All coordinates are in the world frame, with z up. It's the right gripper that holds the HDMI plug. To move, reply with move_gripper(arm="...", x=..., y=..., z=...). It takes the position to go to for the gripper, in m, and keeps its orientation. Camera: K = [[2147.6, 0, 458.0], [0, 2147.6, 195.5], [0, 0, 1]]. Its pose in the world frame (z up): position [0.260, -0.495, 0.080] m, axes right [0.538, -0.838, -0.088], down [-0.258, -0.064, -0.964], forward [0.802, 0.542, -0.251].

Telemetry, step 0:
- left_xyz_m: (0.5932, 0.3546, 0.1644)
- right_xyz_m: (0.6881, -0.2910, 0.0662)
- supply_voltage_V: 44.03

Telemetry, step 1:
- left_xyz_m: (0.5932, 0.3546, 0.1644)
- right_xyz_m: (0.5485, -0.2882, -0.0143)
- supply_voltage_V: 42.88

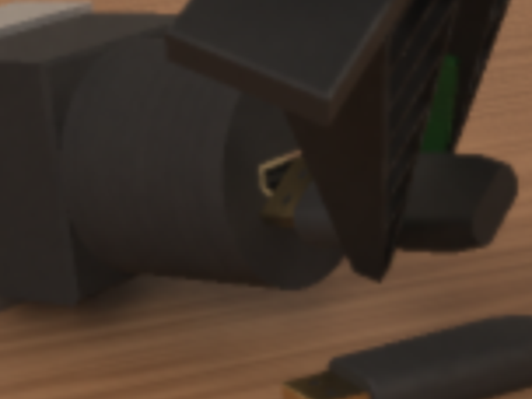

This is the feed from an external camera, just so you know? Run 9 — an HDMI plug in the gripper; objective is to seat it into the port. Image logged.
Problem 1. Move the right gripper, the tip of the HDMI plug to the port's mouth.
move_gripper(arm="right", x=0.5515, y=-0.2880, z=-0.0111)
